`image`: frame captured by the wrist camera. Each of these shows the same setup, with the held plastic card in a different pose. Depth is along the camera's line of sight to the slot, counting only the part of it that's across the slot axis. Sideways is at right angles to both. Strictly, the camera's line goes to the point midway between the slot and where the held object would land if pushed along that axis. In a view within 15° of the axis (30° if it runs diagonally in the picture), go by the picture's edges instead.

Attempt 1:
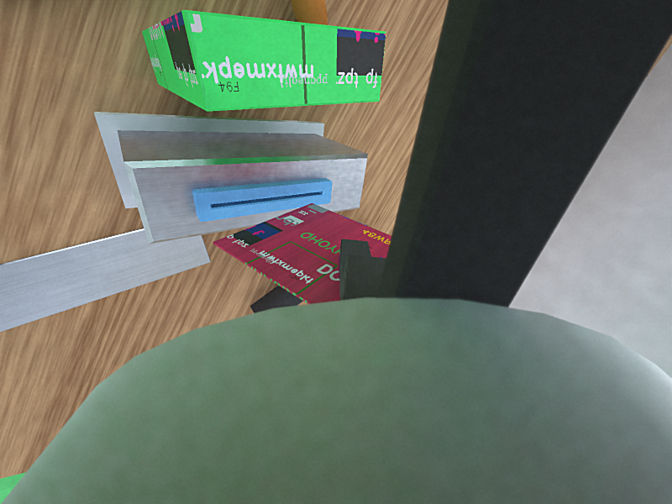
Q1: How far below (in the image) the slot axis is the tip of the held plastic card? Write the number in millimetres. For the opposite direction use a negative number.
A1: +8
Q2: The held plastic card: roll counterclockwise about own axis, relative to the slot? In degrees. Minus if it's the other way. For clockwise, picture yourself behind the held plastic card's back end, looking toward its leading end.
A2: +2
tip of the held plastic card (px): (270,220)

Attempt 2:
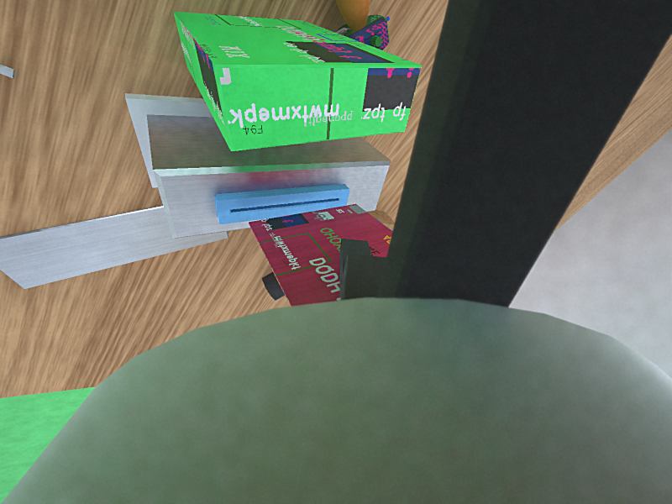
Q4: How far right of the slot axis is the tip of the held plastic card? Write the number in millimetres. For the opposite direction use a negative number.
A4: +4
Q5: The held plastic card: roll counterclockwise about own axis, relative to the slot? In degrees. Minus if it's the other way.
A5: +4
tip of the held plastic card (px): (306,212)

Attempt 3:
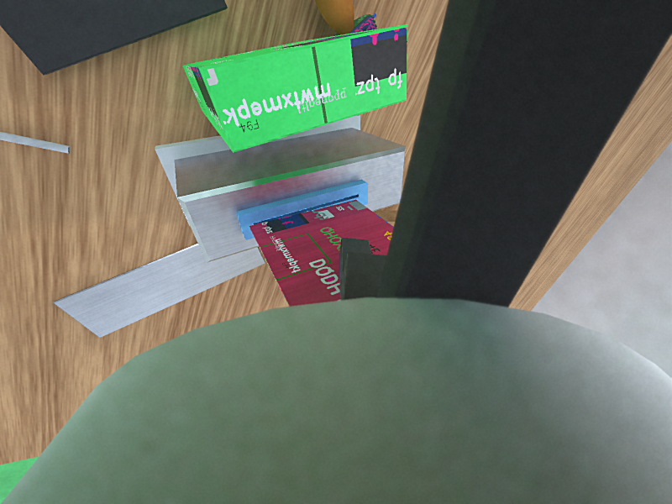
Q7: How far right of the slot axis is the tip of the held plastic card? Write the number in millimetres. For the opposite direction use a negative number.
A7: -2
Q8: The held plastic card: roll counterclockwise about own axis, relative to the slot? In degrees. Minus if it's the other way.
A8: -2
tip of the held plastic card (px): (306,212)

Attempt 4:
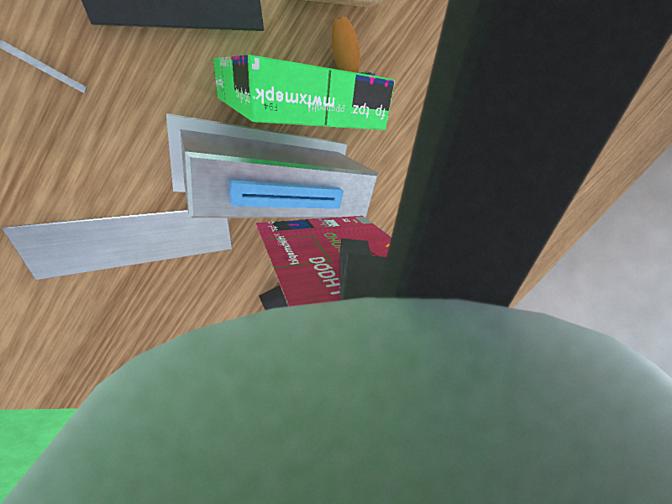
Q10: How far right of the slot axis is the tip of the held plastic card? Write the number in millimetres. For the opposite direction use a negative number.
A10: 0
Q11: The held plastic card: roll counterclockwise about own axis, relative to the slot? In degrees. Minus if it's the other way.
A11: +6
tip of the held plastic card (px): (313,219)

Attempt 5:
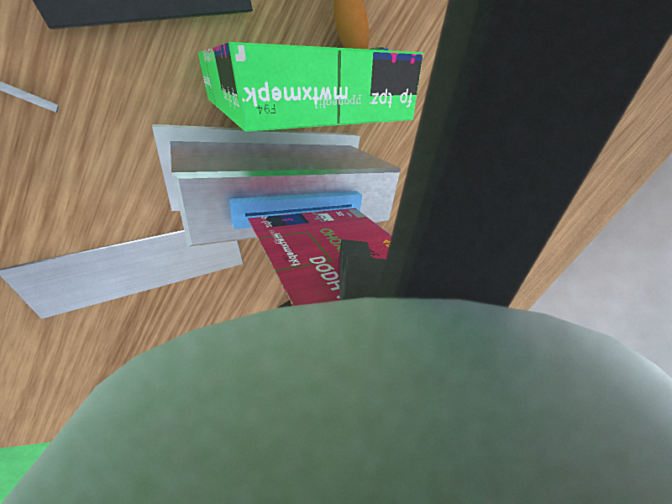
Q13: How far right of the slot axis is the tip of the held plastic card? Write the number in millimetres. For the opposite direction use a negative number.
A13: 0
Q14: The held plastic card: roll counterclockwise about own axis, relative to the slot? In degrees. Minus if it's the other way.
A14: 0
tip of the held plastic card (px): (306,213)

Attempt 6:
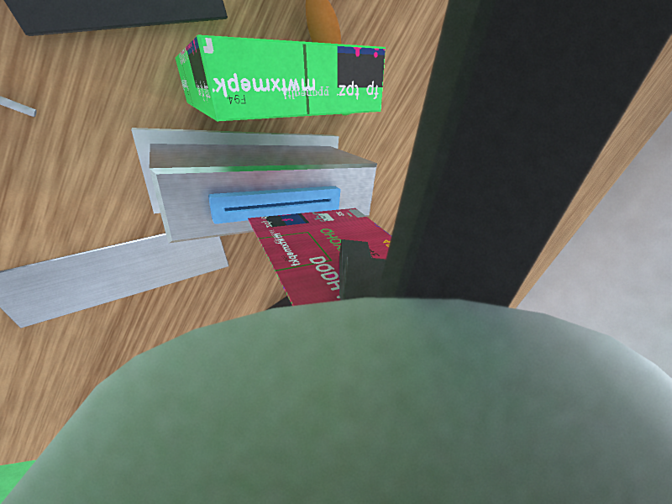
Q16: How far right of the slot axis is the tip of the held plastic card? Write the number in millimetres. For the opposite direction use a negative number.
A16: +7
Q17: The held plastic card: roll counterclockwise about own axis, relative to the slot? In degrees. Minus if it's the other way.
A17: 0
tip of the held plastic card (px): (306,213)

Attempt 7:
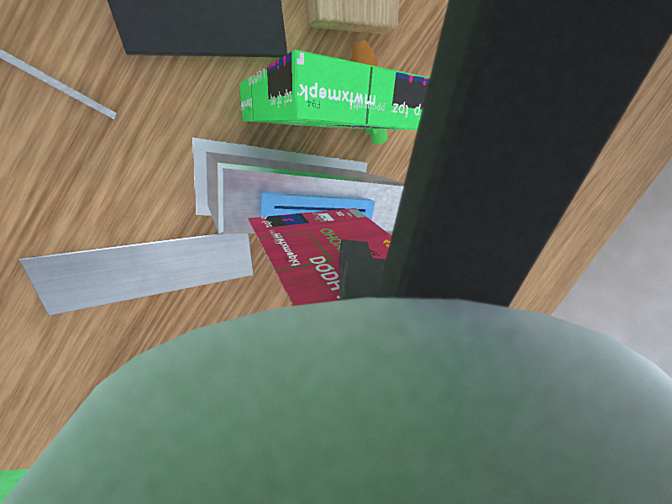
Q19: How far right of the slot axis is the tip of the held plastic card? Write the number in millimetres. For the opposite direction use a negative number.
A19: -15
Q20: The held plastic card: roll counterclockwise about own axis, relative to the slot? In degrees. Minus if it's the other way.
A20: +7
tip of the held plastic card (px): (306,213)

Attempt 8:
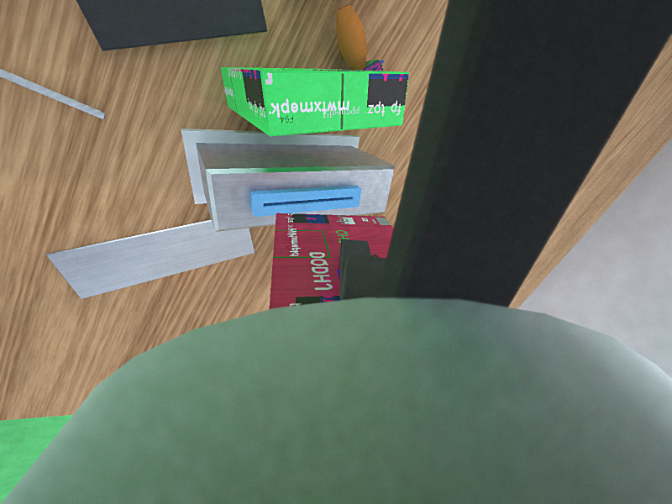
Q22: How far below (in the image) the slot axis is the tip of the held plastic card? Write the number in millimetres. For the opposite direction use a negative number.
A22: -2
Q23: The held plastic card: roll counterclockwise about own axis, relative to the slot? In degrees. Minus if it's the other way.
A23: 0
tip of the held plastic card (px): (332,215)
